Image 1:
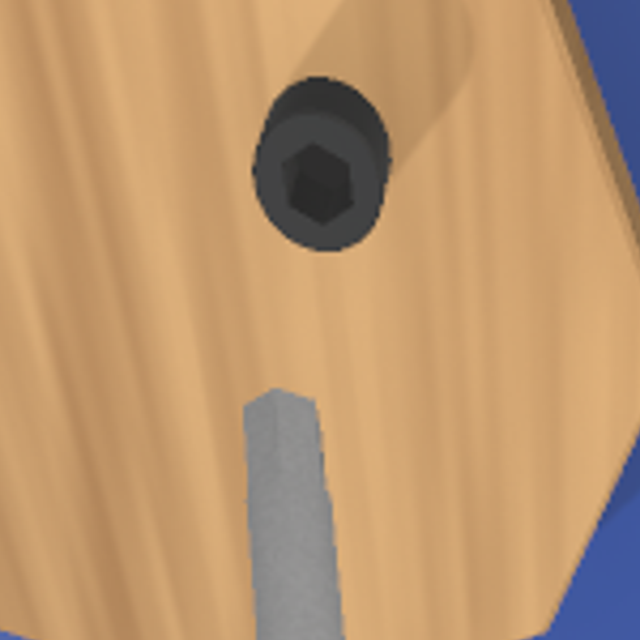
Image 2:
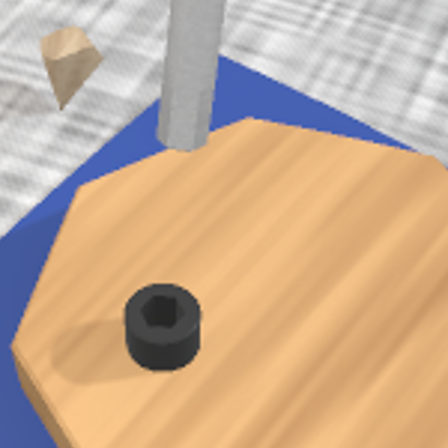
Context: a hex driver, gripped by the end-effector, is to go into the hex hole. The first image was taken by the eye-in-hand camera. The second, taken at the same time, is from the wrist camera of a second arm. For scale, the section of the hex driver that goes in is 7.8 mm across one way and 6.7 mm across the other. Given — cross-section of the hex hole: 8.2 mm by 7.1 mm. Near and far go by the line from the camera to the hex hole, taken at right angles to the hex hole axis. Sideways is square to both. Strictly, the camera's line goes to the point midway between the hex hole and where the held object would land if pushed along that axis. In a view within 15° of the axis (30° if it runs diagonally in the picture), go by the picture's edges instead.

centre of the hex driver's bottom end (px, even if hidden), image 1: x=281, y=414
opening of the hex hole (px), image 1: x=318, y=184
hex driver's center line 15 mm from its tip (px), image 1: x=293, y=547
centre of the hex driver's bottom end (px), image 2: x=181, y=143
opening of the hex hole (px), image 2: x=162, y=311
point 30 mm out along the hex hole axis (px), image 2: x=159, y=198
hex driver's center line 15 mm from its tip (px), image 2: x=192, y=52
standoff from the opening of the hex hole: 37 mm
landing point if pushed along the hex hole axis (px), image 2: x=181, y=291
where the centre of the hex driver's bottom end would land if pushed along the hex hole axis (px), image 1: x=325, y=242
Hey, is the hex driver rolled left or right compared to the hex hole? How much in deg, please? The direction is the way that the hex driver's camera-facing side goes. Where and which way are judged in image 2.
1° right
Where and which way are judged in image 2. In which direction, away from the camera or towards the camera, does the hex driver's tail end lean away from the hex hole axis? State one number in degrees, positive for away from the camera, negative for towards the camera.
+21
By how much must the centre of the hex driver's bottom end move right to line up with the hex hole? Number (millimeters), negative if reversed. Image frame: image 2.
-3
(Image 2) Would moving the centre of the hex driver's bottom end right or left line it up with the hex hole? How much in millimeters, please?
3 mm left
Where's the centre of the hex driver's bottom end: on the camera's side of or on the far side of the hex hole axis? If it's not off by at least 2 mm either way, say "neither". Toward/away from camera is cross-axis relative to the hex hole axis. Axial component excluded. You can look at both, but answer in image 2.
far side
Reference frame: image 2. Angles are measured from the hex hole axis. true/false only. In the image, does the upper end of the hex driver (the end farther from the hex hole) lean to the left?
false
